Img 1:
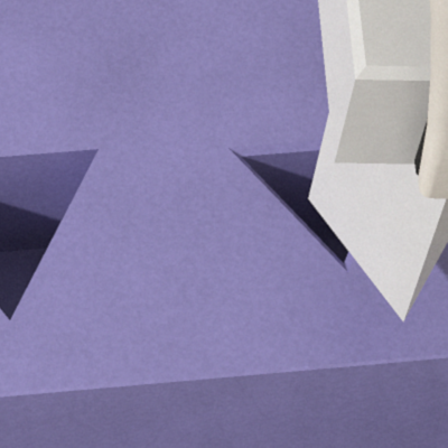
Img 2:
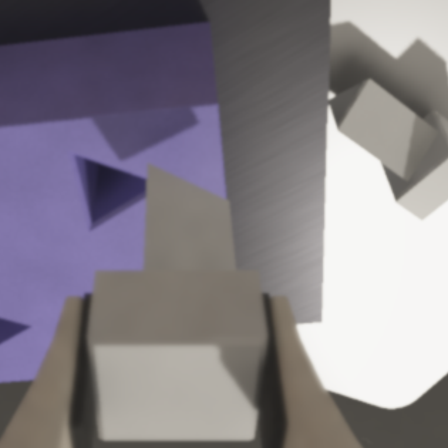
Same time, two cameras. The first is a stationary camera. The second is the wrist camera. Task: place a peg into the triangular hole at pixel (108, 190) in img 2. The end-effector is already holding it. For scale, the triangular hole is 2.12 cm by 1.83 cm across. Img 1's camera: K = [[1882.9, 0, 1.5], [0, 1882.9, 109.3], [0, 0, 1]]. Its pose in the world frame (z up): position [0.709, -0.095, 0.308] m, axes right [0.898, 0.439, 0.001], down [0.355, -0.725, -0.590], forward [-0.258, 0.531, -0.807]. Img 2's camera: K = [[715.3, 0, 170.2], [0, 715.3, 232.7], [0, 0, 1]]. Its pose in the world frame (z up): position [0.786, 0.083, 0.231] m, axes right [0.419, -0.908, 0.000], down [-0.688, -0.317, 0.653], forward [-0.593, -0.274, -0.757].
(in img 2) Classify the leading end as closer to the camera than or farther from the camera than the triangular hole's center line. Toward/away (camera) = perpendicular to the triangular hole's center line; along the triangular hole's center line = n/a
Closer
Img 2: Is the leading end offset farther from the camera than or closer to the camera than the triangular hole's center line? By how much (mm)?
Closer, 6.7 mm
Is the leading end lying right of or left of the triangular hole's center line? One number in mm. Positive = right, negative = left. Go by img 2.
15.5
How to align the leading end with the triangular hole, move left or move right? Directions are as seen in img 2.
Left
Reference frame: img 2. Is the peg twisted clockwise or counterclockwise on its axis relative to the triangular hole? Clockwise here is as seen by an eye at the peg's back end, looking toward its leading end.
Clockwise
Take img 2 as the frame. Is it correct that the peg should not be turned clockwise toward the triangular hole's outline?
Yes
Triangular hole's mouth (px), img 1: [326, 182]
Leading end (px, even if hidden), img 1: [392, 243]
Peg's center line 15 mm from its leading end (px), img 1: [413, 176]
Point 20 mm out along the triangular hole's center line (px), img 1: [348, 94]
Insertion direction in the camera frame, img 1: [0.00, 0.59, 0.81]
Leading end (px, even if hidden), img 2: [175, 198]
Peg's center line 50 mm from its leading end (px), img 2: [176, 381]
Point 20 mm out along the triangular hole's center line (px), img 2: [101, 246]
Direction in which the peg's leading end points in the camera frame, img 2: [0.00, -0.65, 0.76]
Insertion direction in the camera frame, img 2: [0.00, -0.65, 0.76]
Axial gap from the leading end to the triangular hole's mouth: 10.3 mm
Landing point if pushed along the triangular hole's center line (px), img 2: [175, 171]
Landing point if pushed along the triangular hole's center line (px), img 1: [379, 285]
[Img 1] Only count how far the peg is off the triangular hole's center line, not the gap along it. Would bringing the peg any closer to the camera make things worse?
Yes
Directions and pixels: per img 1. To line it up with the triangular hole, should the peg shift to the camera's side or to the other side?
the other side
